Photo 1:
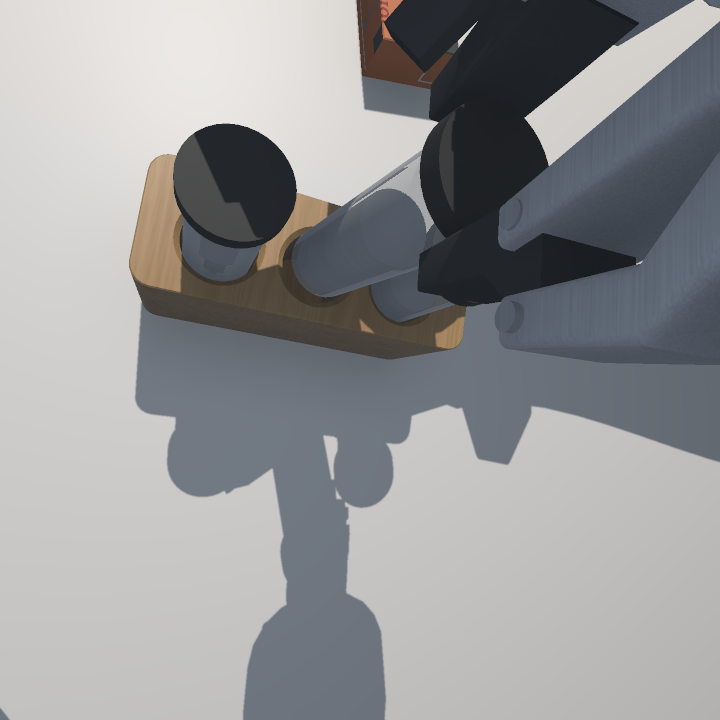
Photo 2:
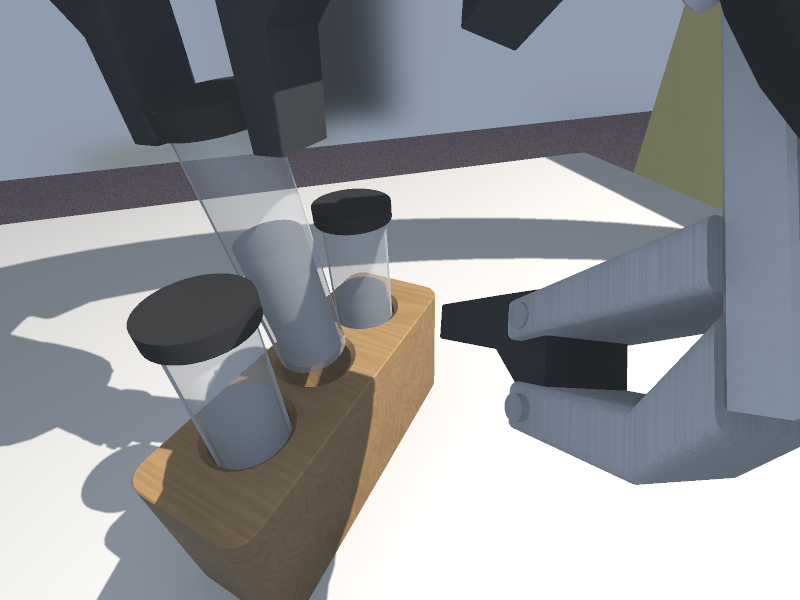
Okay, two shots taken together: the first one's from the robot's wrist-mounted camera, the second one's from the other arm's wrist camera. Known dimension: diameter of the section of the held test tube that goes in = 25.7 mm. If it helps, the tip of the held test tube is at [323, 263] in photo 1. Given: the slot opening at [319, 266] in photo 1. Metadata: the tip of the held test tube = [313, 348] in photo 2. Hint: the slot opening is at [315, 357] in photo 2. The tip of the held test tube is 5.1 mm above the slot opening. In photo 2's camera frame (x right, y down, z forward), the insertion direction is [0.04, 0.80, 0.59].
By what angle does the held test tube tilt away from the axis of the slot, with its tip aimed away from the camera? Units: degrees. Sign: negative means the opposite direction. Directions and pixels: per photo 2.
+4
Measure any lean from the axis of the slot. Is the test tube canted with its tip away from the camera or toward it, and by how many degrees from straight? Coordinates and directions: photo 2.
Tip away from the camera, 4°
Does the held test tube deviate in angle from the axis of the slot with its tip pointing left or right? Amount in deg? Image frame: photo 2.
right, 6 degrees
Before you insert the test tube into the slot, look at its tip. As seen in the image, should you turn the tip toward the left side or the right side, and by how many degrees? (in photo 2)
The left side, 6 degrees
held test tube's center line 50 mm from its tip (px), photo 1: [394, 227]
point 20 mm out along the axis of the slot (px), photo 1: [335, 251]
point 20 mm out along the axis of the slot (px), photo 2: [306, 317]
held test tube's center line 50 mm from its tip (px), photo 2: [268, 237]
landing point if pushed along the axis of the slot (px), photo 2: [315, 357]
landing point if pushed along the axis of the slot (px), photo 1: [319, 266]
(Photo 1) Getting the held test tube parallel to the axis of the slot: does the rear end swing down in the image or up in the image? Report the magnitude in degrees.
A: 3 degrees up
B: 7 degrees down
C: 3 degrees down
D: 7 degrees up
A
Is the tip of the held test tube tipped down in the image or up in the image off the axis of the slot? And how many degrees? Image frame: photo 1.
up, 3 degrees
